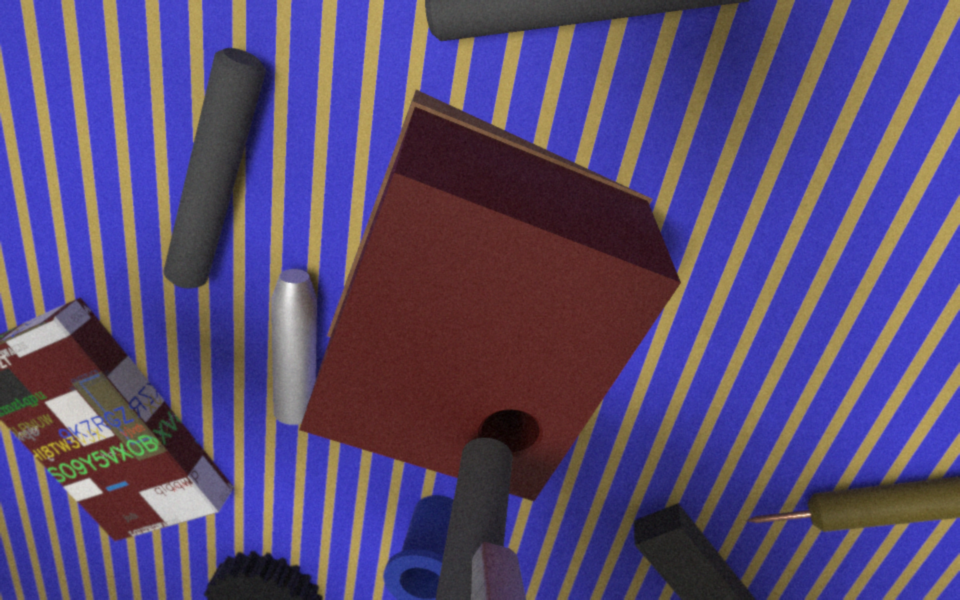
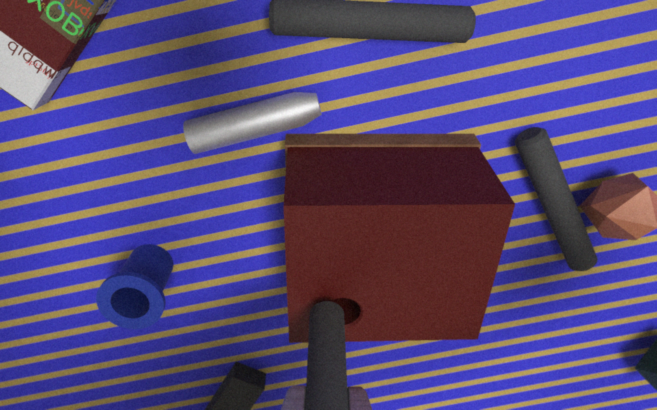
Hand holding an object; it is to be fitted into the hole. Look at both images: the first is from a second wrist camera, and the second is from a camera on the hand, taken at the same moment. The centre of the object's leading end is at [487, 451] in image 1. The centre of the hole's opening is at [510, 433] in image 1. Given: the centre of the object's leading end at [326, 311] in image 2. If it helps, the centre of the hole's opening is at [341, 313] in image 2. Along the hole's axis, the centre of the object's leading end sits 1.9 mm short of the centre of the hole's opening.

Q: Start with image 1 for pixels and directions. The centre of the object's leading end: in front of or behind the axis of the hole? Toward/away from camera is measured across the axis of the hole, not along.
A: behind
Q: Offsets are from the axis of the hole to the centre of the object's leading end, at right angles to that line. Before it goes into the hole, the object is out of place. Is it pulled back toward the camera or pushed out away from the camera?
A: Pushed out
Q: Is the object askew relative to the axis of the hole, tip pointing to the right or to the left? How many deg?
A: 5 degrees right
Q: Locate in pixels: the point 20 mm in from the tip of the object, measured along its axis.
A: [476, 533]
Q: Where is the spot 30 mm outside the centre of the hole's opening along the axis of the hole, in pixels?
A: [512, 562]
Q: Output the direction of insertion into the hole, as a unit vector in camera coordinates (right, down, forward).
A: [0.02, -0.55, 0.84]
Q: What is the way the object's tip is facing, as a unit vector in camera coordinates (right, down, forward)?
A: [0.11, -0.55, 0.83]
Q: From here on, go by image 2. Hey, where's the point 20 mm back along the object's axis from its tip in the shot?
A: [326, 364]
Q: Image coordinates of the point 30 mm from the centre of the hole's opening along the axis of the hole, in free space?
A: [348, 402]
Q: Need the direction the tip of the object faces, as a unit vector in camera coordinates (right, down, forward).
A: [0.00, -0.49, 0.87]
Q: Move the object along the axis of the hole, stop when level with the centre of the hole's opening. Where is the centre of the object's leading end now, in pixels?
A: [326, 306]
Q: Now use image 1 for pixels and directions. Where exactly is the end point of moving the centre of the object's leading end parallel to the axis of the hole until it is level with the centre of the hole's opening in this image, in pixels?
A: [488, 444]
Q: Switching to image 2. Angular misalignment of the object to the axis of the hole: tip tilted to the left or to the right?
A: right
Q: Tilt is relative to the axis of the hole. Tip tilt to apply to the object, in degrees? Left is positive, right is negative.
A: +2°
